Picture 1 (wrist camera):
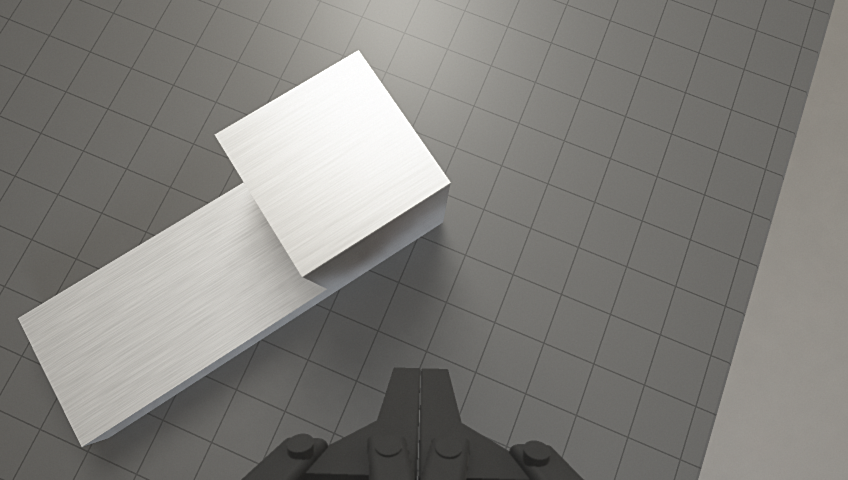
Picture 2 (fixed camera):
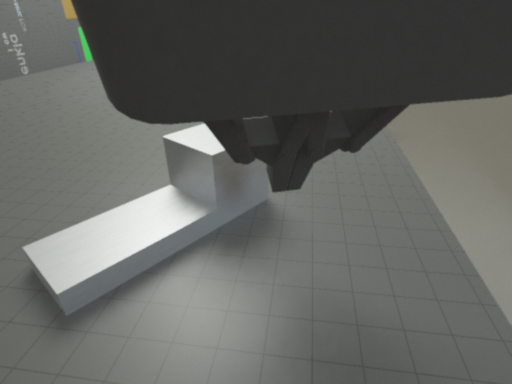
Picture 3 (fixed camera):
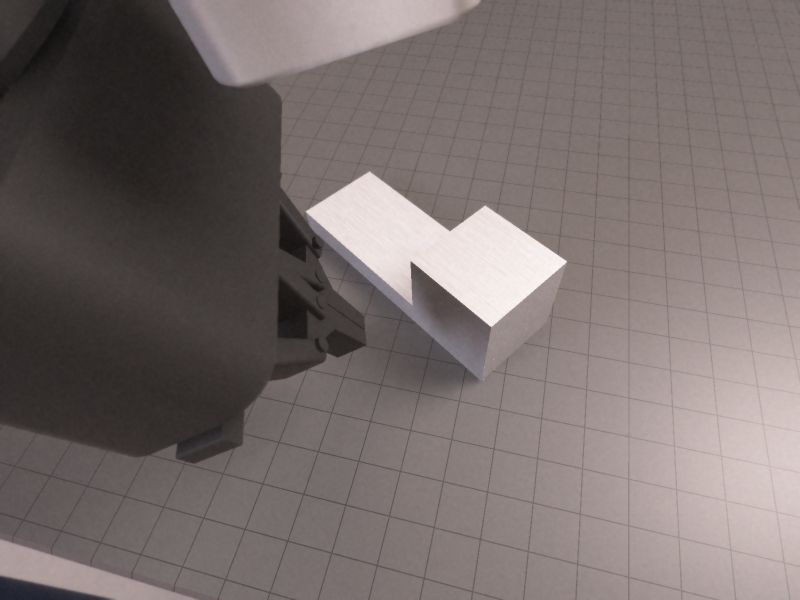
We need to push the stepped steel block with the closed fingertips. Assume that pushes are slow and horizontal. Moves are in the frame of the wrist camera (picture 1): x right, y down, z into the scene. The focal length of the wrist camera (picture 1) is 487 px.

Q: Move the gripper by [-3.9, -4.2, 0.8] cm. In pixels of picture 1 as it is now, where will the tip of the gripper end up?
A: [264, 212]

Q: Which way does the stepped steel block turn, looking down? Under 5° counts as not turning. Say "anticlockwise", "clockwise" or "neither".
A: neither

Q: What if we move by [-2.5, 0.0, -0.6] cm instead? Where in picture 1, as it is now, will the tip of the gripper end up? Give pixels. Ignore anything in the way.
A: [304, 401]
